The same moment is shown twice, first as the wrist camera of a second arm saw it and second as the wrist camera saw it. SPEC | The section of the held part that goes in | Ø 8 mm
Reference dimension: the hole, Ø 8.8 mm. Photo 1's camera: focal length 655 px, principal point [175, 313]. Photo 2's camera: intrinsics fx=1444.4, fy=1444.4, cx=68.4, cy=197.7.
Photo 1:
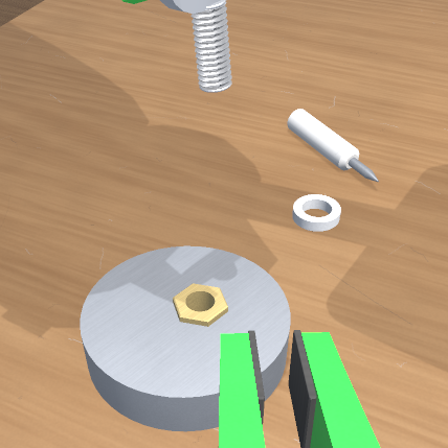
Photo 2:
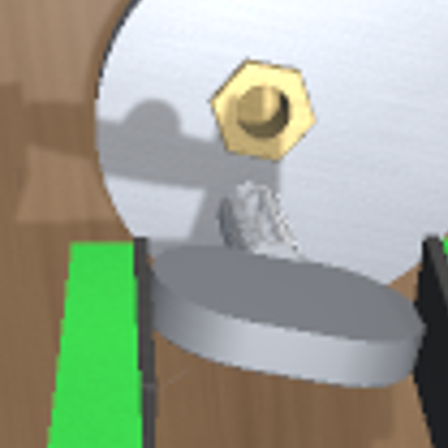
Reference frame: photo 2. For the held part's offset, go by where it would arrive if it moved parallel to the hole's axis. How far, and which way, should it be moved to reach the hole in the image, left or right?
8.7 mm right
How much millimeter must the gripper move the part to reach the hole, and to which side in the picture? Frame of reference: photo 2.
8.7 mm to the right
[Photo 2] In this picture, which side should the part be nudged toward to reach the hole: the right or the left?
It should be nudged toward the right.
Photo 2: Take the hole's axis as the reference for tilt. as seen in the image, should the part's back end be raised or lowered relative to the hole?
it should be raised.
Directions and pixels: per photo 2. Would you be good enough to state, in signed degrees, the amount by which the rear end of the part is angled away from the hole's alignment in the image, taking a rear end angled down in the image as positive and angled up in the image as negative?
+6°
